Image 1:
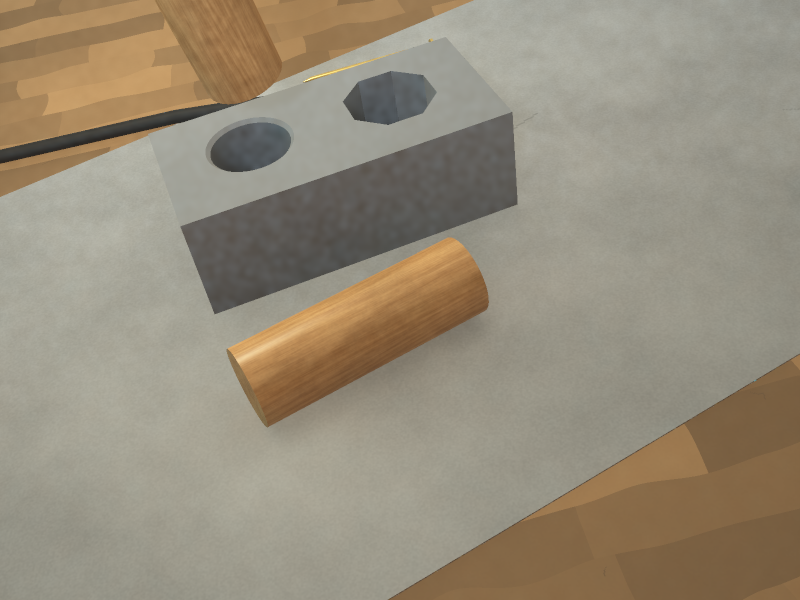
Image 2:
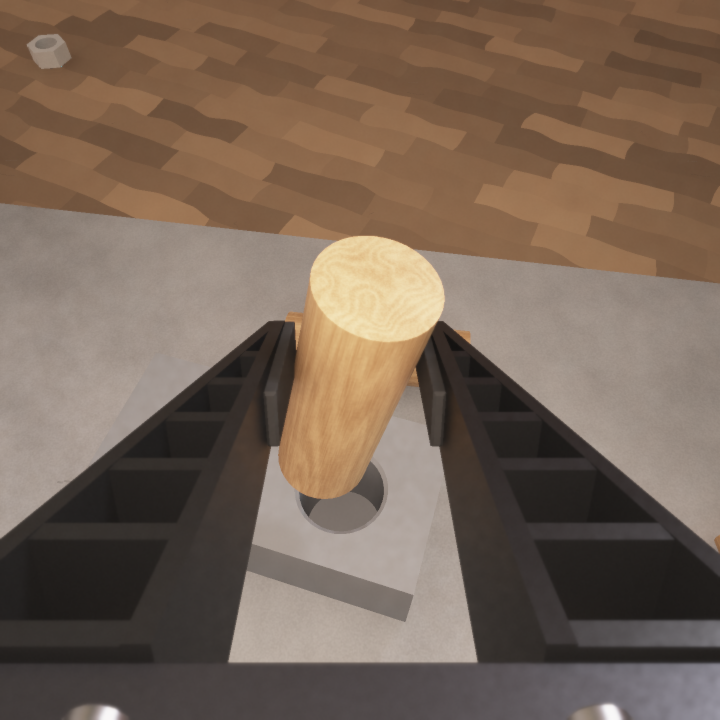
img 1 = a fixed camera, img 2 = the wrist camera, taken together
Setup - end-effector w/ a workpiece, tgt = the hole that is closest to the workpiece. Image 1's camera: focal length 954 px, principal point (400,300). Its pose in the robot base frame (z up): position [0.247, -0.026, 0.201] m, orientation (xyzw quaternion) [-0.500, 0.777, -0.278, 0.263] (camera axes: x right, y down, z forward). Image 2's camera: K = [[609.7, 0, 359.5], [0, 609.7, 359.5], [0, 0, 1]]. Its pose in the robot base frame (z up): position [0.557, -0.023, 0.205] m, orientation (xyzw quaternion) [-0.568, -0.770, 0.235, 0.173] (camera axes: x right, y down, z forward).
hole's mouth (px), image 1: (249,143)
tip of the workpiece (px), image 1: (244,75)
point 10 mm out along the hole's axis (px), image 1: (241,116)
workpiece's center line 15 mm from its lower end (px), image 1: (222,34)
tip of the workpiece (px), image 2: (322,456)
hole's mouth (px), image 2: (341,487)
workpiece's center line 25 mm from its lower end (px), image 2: (337,410)
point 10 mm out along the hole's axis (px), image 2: (340,474)
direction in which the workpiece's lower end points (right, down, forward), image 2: [-0.19, 0.55, 0.81]
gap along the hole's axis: 21.7 mm
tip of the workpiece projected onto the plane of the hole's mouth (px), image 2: (326,488)
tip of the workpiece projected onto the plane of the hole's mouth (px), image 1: (261,137)

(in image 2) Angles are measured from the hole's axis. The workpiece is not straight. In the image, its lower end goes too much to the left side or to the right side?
left

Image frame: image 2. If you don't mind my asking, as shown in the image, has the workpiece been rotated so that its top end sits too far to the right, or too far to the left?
Its top end sits 11° too far to the right.

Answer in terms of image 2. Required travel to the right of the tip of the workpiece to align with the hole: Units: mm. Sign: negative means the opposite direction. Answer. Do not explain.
4.3

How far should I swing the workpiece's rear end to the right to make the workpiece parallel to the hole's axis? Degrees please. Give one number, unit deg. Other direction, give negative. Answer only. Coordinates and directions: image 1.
10

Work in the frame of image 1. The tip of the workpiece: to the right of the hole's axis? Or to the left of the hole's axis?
right
